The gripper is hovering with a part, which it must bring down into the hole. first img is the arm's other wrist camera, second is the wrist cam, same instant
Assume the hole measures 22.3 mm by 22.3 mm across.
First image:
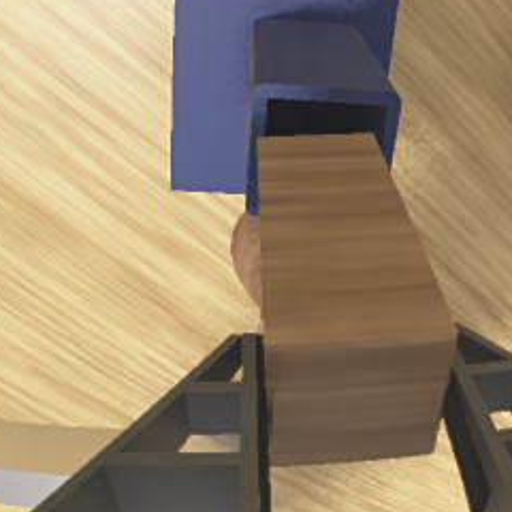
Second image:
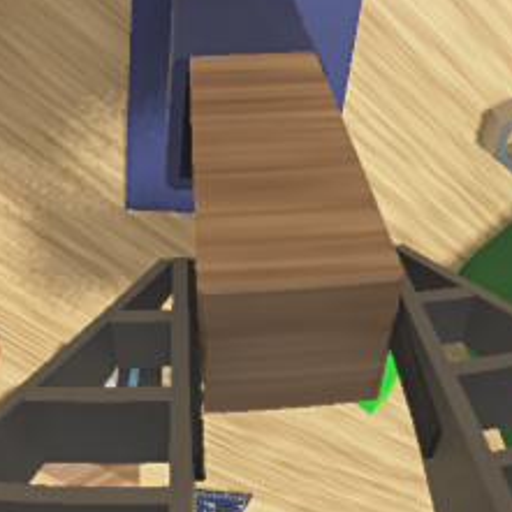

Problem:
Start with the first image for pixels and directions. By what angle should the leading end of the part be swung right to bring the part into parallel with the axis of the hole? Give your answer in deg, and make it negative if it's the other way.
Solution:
0
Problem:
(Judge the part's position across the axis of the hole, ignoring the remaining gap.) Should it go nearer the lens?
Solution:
Yes
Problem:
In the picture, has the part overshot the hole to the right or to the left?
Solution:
It has overshot to the left.
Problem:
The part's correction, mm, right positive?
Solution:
2.4 mm
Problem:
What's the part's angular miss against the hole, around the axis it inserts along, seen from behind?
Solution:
6 degrees counterclockwise
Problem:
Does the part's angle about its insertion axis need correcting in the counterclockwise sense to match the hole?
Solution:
No.
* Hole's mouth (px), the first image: x=321, y=156
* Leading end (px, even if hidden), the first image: x=315, y=185
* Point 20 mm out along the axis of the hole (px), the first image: x=334, y=208
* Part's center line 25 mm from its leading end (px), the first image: x=329, y=258
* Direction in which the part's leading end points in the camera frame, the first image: [-0.04, -0.44, 0.90]
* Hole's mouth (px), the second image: x=243, y=130
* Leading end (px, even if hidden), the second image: x=252, y=107
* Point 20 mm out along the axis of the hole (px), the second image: x=254, y=193
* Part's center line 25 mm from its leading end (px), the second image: x=267, y=188
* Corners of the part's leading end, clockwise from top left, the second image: x=193, y=58, x=310, y=53, x=306, y=153, x=197, y=158
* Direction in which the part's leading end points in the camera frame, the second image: [-0.04, -0.44, 0.90]
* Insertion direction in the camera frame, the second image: [-0.04, -0.44, 0.90]
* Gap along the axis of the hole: 1.4 mm
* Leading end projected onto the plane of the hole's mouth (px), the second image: x=251, y=104
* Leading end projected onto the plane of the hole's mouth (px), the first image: x=314, y=182
